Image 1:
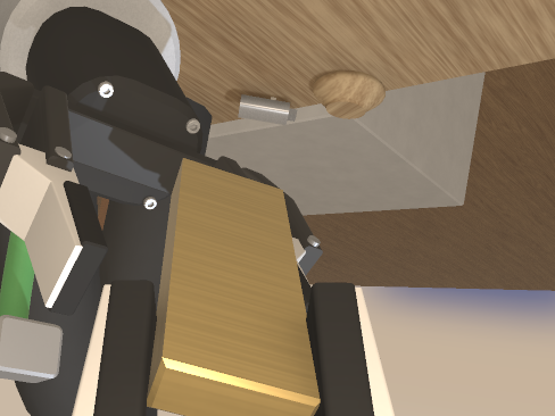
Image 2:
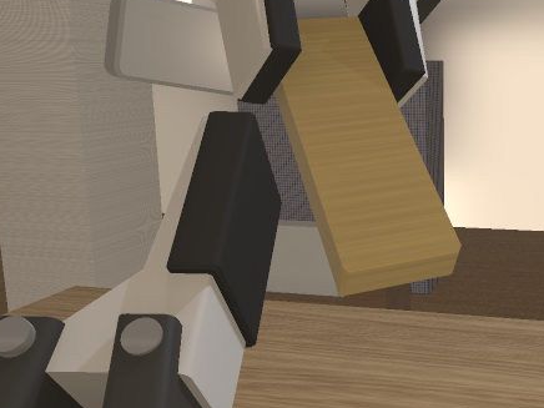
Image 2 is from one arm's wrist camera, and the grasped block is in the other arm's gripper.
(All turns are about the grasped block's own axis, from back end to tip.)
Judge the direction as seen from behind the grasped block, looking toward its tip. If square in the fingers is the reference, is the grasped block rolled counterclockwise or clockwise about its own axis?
Clockwise
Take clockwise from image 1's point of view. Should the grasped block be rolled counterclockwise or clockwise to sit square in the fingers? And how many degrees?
18° counterclockwise
